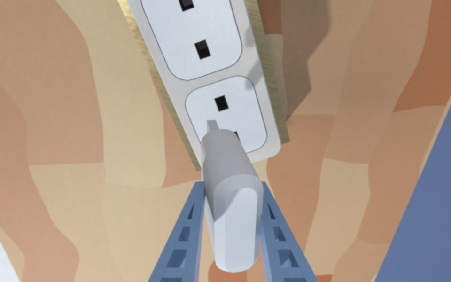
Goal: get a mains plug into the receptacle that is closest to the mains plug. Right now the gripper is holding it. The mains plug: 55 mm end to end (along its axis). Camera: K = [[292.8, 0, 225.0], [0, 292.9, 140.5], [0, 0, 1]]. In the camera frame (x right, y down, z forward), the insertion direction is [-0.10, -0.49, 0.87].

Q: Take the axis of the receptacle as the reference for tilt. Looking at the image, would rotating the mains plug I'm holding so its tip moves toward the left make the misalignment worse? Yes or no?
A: Yes

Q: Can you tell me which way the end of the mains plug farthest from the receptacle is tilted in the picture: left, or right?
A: Right

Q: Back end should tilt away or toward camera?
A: away

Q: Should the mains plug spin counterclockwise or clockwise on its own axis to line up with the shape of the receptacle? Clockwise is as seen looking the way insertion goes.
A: counterclockwise

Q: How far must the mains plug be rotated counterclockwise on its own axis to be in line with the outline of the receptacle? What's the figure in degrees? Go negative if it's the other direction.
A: 18

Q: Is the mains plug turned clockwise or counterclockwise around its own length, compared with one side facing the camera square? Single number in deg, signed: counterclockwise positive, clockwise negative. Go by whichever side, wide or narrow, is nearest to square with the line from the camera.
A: -15
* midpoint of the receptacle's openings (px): (228, 121)
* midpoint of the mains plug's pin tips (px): (211, 147)
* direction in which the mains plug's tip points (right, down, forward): [-0.20, -0.45, 0.87]
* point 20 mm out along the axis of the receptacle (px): (232, 139)
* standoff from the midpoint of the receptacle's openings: 23.6 mm
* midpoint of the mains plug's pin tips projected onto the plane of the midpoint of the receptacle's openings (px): (209, 125)
